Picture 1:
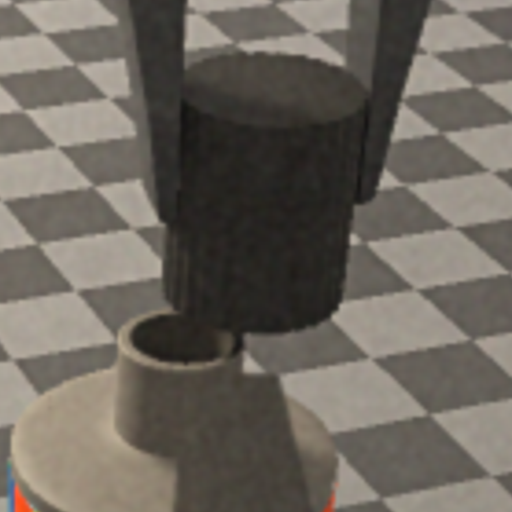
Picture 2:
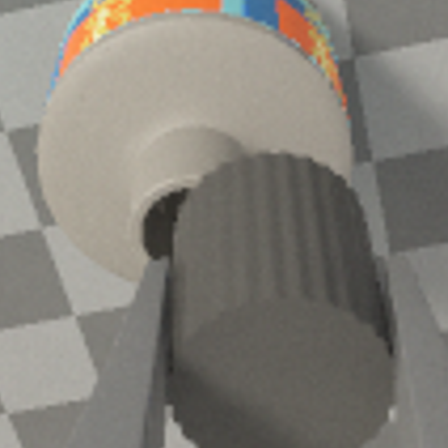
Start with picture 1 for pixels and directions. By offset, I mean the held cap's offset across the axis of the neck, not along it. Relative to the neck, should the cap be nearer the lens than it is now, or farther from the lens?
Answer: Nearer

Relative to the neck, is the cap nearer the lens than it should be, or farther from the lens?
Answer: Farther

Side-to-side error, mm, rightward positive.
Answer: 9.2 mm
